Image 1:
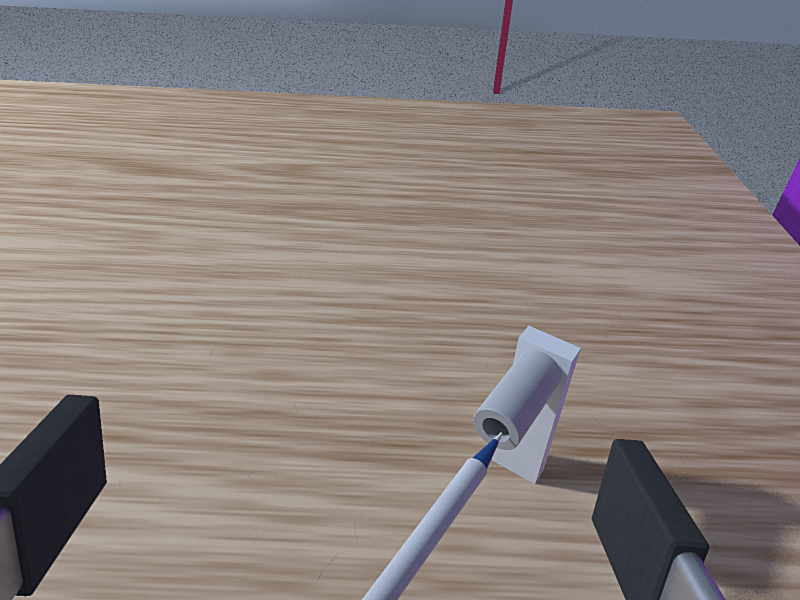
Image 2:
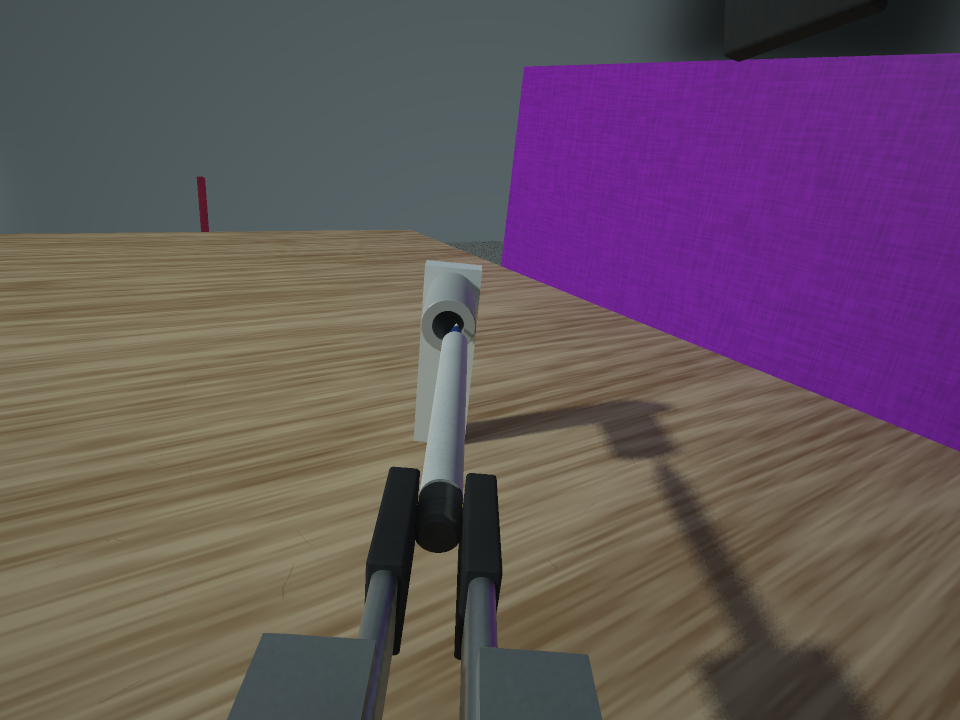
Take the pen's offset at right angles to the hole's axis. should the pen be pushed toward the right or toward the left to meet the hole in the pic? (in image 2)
toward the left
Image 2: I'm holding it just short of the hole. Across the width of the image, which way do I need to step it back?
To the left.
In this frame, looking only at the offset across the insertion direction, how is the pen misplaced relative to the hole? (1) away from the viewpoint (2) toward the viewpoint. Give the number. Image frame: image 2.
2
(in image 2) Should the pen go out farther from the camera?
Yes
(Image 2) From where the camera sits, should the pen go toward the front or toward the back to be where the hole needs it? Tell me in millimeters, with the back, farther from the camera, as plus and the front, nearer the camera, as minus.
+1.4 mm
